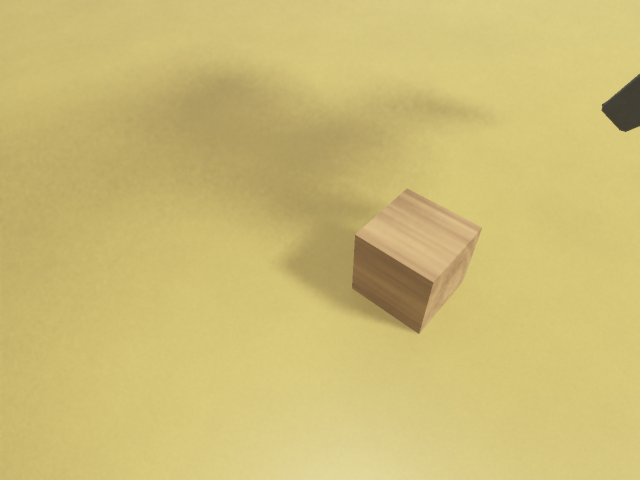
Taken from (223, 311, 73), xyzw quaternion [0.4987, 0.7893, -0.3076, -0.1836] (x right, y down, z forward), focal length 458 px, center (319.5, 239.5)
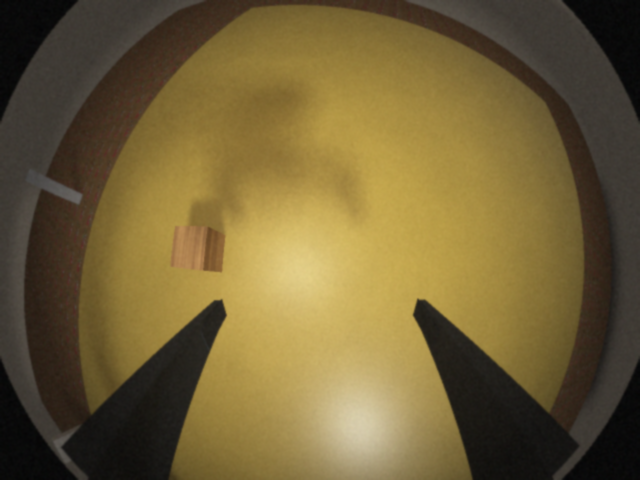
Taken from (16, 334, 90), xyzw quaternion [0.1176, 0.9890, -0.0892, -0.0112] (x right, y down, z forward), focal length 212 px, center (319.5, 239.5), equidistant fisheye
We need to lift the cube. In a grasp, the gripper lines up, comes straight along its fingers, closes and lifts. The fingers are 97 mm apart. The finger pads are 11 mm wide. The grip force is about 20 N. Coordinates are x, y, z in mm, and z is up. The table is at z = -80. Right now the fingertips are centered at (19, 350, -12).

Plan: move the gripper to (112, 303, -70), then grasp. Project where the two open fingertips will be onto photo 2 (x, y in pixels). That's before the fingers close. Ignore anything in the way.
(160, 262) and (252, 266)

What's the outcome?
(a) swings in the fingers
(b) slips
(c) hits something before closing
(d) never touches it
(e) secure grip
e

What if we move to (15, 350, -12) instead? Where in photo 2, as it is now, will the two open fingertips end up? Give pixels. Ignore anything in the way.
(232, 306) and (422, 304)

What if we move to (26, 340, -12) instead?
(209, 290) and (399, 292)
